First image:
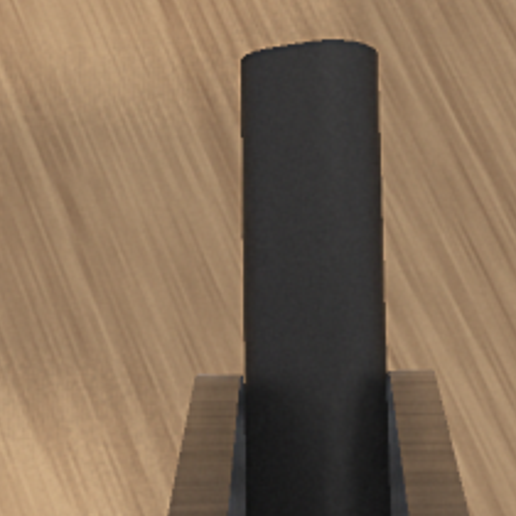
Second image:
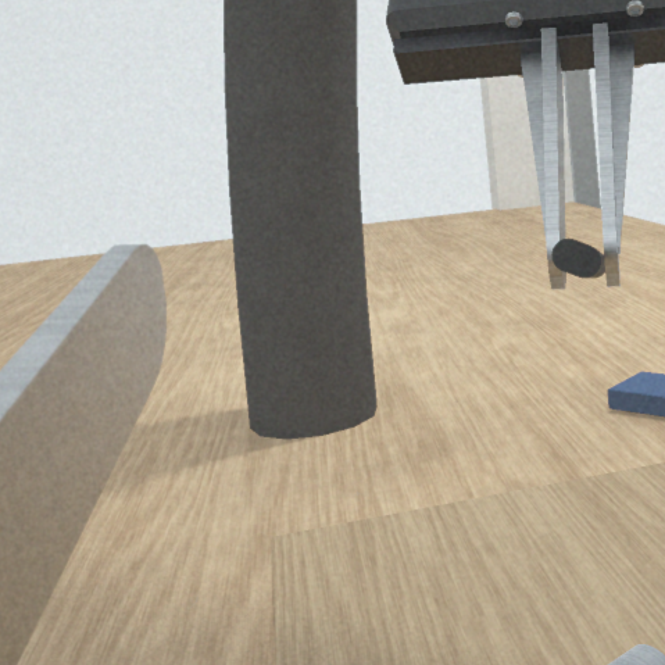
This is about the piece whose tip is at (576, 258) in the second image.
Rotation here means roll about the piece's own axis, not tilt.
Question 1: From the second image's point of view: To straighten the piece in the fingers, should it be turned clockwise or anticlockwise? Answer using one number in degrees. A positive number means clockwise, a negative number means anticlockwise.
-24
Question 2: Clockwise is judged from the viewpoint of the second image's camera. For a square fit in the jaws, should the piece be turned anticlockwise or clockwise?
anticlockwise
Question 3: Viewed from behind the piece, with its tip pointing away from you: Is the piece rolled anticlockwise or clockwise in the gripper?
anticlockwise
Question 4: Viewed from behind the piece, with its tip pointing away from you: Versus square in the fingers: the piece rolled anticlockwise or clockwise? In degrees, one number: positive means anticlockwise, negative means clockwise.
24
